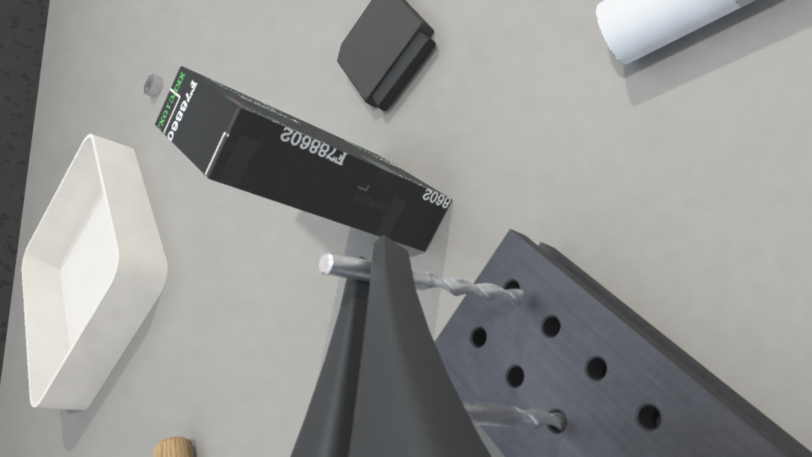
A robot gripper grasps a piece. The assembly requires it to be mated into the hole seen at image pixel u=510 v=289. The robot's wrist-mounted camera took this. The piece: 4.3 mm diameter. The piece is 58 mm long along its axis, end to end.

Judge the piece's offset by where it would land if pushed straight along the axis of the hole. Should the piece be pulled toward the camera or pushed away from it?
pushed

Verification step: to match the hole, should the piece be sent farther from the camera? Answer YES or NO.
YES

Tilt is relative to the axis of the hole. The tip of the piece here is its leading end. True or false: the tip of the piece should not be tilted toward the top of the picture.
True

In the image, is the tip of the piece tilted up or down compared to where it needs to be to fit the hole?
up

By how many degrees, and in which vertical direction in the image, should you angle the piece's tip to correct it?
5° down

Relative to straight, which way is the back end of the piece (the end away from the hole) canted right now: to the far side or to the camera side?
Far side

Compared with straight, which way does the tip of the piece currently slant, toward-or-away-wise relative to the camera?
Toward the camera

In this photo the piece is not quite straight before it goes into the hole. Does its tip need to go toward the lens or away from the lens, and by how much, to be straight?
Away from the lens, 3°

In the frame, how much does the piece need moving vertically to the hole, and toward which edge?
1.3 mm, toward the top edge

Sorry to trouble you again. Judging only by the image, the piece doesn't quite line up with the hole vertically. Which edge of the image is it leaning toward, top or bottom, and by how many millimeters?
Bottom, 1.3 mm
